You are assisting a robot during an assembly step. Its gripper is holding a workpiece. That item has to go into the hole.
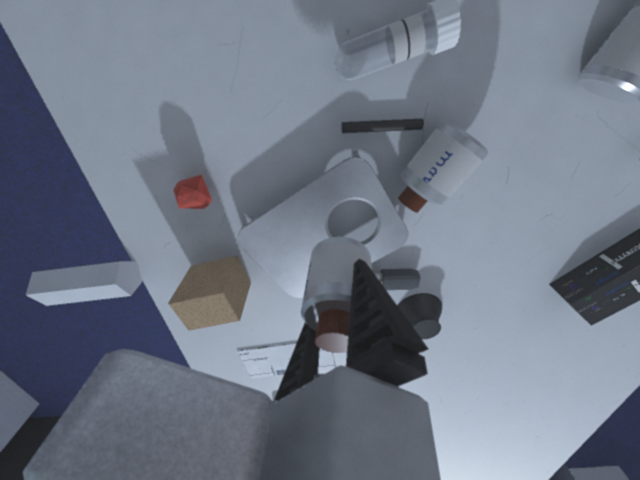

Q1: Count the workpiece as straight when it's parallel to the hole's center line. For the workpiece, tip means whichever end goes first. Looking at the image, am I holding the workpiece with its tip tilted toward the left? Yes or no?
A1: No

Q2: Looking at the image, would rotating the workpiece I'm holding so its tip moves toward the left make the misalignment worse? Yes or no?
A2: No

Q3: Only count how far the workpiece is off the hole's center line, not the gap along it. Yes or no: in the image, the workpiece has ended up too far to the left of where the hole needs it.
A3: Yes

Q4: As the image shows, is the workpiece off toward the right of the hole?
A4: No

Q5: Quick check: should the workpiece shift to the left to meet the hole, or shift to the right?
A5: It should shift to the right.

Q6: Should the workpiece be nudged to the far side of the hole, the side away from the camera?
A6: Yes

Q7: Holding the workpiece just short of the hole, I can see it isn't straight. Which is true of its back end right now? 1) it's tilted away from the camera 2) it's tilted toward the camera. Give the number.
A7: 1
